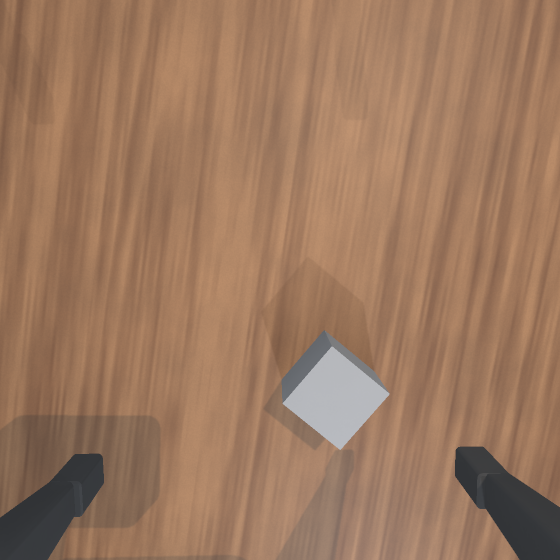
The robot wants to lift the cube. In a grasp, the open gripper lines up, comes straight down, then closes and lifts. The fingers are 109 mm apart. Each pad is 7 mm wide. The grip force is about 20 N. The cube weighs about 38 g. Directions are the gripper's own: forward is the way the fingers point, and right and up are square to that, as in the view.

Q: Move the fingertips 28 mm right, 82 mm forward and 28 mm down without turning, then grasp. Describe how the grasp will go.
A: It slips out as the fingers close.
